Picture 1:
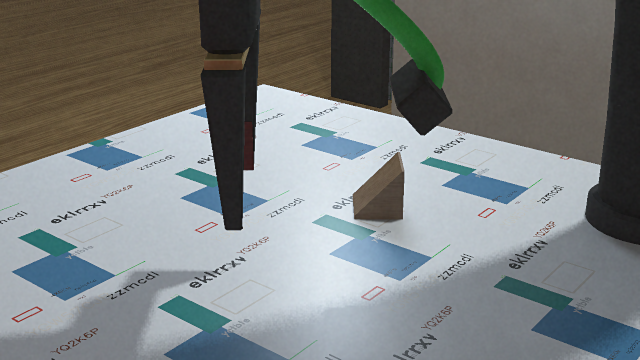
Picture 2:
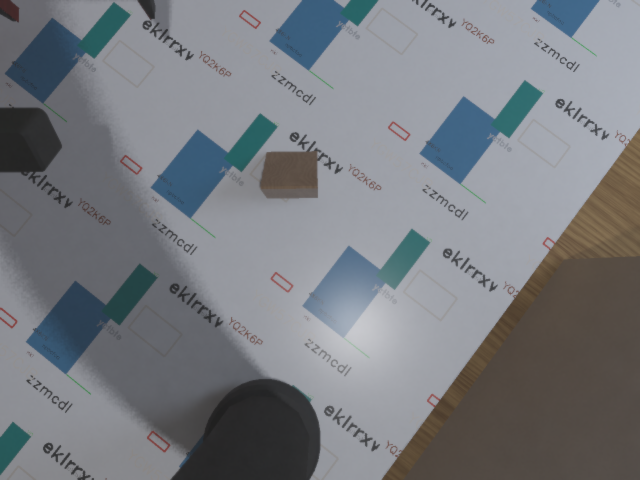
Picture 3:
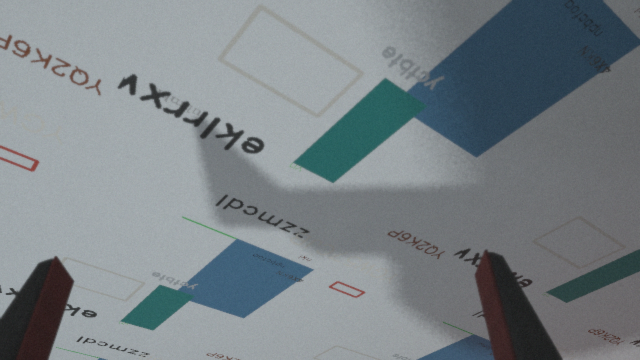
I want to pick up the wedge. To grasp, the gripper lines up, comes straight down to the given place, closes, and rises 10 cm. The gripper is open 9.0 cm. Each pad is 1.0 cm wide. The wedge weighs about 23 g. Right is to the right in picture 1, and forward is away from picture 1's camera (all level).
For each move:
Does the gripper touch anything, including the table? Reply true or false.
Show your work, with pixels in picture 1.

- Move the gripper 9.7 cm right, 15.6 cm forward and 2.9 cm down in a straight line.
Path of the gripper's tip: [240, 197] to [376, 151]
Height above the table: 7.2 cm to 4.3 cm
Nothing is in the way.
Answer: false
